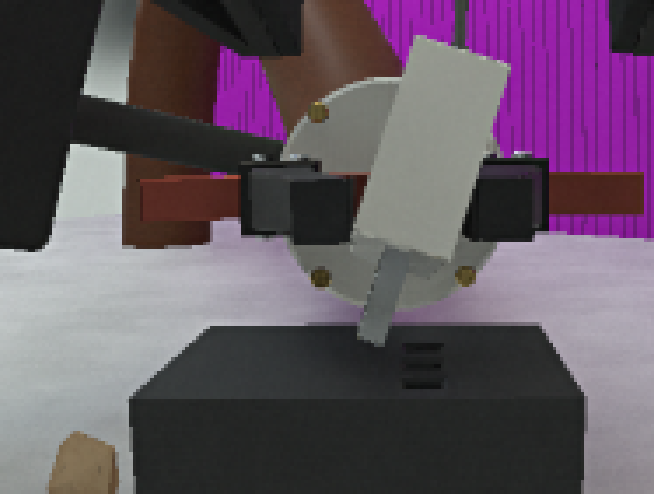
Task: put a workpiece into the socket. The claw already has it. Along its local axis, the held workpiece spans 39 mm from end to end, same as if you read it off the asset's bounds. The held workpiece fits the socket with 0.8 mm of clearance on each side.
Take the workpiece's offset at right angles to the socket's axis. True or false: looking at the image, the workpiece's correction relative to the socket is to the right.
True
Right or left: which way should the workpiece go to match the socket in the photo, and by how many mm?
Right, 8 mm
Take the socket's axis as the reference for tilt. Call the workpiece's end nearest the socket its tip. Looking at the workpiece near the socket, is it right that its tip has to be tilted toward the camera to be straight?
No
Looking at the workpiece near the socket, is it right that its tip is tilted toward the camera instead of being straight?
Yes
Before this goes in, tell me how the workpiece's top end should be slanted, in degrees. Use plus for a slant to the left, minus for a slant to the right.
+18°
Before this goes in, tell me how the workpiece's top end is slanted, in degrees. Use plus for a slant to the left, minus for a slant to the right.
-18°
